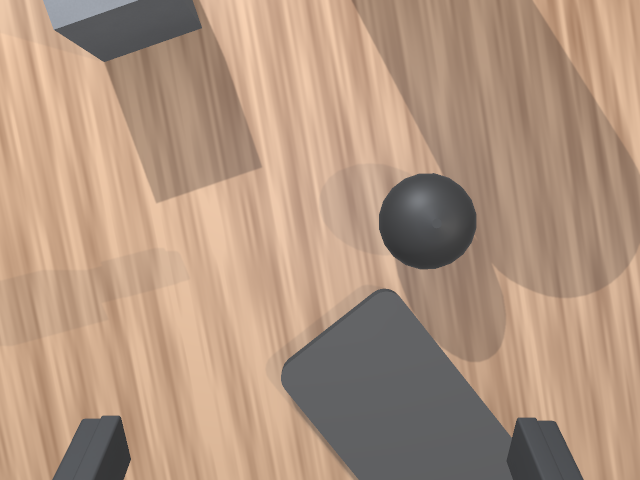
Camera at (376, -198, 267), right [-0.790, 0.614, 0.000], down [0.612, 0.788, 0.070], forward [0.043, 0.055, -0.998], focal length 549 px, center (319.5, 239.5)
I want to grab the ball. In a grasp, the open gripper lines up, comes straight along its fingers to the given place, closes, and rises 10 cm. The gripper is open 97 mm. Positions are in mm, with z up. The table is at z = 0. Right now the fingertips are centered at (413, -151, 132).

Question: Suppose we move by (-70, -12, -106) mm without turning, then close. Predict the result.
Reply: It's held firmly, and lifts cleanly.

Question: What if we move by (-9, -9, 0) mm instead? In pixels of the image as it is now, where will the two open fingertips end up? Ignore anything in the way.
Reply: (130, 388) and (518, 390)

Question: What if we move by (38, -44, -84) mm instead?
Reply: (57, 321) and (298, 322)

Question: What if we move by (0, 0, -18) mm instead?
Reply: (148, 410) and (489, 412)

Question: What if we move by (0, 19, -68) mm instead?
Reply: (222, 398) and (478, 399)

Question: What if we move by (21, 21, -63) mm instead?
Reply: (178, 441) and (440, 443)

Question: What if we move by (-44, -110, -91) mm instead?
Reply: (117, 66) and (358, 67)
